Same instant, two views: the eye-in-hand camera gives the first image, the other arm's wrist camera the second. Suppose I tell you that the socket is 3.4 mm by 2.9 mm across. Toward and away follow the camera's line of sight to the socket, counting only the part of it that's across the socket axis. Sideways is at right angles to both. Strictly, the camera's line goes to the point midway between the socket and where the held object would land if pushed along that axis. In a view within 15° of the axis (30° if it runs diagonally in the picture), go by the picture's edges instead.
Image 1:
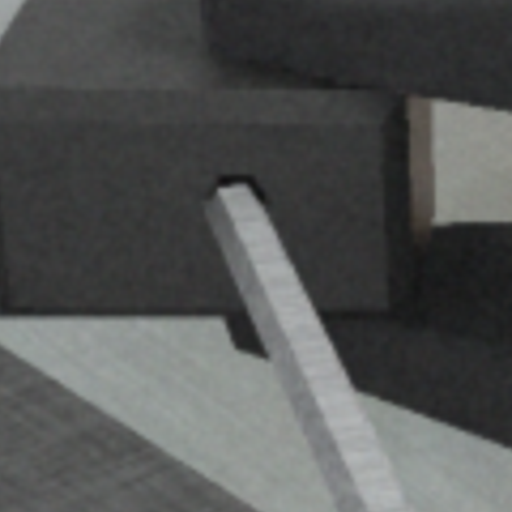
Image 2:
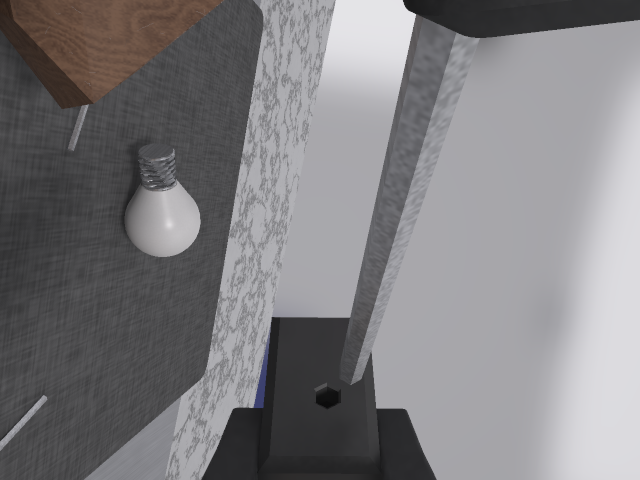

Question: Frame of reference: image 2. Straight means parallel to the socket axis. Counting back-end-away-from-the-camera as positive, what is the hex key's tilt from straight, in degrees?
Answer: -19.5 degrees

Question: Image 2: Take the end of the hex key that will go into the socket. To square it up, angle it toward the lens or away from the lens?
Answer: Toward the lens

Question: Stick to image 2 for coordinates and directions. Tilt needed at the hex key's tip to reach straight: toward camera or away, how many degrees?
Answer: Toward, 19.5°

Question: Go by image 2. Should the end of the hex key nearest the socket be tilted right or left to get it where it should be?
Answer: right

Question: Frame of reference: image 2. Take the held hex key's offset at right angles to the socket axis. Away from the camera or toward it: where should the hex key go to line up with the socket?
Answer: Away from it

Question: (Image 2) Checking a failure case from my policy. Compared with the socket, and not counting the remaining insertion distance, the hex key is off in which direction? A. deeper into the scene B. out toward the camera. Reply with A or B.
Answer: B

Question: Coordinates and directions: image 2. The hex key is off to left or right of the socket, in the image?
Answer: Right

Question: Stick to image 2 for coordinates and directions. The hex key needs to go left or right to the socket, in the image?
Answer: Left
